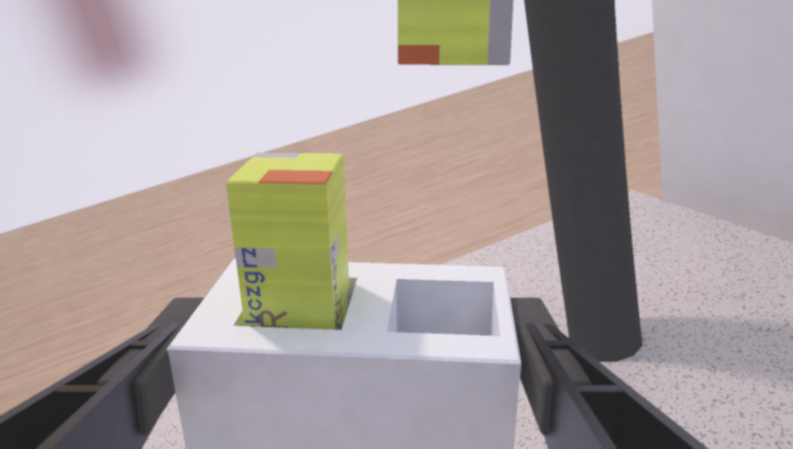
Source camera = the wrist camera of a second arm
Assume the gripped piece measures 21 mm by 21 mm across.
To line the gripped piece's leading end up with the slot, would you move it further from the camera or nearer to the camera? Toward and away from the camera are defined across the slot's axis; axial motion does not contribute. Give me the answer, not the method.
Nearer
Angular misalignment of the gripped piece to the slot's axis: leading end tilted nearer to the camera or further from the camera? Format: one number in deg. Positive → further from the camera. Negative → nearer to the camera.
-8
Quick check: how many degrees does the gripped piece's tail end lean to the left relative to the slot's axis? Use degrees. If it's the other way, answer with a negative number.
0
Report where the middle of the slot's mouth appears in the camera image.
[443, 305]
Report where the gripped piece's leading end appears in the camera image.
[453, 64]
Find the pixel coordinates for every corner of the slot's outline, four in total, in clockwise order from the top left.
[396, 278], [493, 281], [500, 336], [386, 331]
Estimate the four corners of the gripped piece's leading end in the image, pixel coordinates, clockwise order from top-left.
[397, 65], [405, 64], [501, 64], [510, 65]
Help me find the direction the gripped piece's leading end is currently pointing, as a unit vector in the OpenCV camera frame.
[0.00, 0.97, 0.26]
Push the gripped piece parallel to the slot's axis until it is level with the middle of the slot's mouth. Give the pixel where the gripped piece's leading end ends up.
[447, 303]
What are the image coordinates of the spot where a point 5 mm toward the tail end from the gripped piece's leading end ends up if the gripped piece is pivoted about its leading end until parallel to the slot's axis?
[453, 39]
